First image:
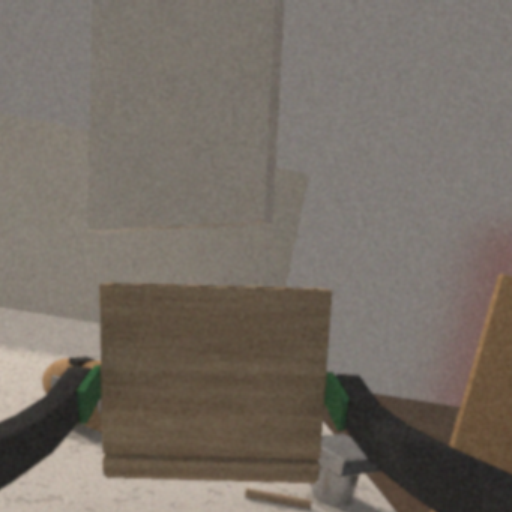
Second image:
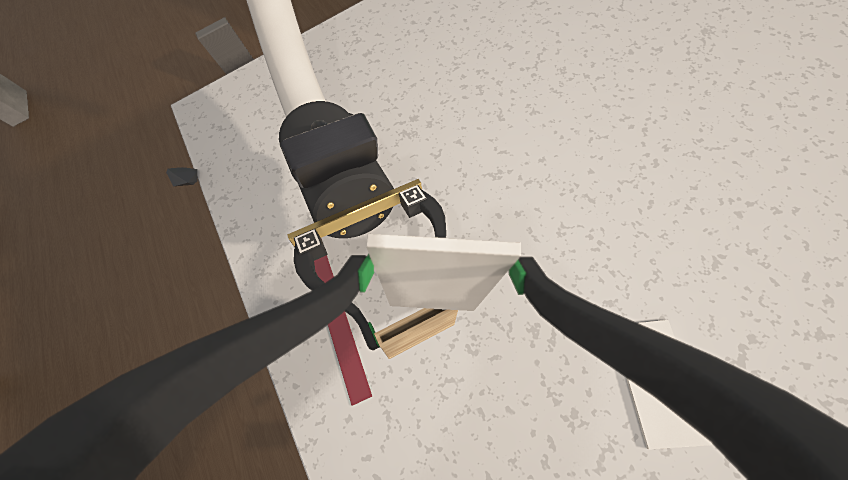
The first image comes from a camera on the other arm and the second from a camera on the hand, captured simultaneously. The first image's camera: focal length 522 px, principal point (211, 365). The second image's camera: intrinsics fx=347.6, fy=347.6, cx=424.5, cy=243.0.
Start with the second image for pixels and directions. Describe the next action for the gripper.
Tilt the held part's rear end 5.7° toward the top of the picture, pivoting on its tip. Twist it 30.5° anticlockwise, as seen from its rear end. Move the held part 8 mm to the left and 5 mm toward the bottom of the picture. Then guide it straight in.
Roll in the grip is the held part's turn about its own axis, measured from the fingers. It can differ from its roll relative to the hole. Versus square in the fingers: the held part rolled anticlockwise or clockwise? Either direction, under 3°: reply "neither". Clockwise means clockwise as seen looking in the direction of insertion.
neither
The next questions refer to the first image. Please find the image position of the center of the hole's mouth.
(215, 286)
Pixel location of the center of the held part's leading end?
(172, 228)
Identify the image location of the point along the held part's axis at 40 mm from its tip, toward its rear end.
(178, 29)
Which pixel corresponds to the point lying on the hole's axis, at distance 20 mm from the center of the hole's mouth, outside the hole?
(218, 191)
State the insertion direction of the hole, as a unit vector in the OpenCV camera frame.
[-0.03, 0.98, 0.20]
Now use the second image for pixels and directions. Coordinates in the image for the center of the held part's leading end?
(432, 304)
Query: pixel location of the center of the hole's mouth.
(417, 319)
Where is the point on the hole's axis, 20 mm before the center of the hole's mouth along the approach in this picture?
(416, 310)
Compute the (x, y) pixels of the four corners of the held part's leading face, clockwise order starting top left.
(390, 298), (473, 303), (473, 311), (390, 306)
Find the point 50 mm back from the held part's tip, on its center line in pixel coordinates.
(436, 281)
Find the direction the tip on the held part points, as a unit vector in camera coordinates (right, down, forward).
[-0.02, 0.36, 0.93]
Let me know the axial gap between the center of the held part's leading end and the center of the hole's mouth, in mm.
12 mm
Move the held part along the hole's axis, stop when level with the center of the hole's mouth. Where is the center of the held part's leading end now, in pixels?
(431, 311)
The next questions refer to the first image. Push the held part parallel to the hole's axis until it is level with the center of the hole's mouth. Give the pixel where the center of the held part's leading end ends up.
(171, 285)
